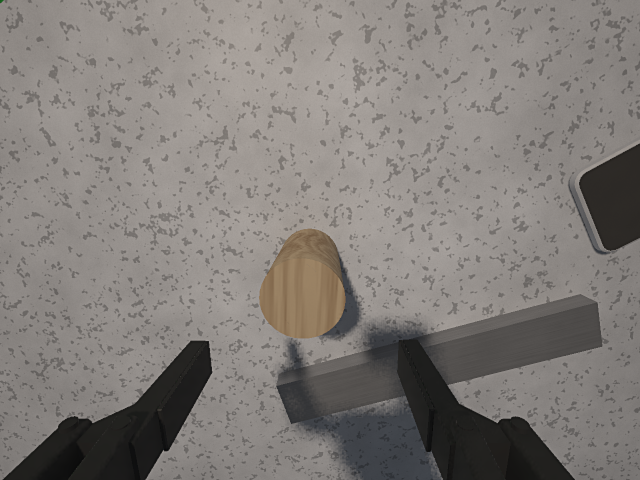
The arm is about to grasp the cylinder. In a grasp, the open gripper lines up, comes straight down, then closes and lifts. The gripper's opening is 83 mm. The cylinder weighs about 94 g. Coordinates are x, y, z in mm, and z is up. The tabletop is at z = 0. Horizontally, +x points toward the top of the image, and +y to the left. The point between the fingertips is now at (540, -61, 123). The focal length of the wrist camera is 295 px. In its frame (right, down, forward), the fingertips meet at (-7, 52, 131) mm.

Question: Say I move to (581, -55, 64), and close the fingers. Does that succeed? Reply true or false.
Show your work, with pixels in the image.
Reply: Open fingertips: (230, 239) and (367, 237)
Their height above the table: 64 mm
Way in: clear.
The fingers overlap it by 22 mm from their tips.
They meet a corner or a slope.
That's too steep for friction to hold.
Answer: false

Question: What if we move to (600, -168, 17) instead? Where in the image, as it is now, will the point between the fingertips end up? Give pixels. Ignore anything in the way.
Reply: (456, 200)

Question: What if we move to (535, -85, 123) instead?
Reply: (356, 368)

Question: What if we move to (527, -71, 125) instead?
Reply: (324, 387)

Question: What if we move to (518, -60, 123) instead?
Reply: (301, 399)
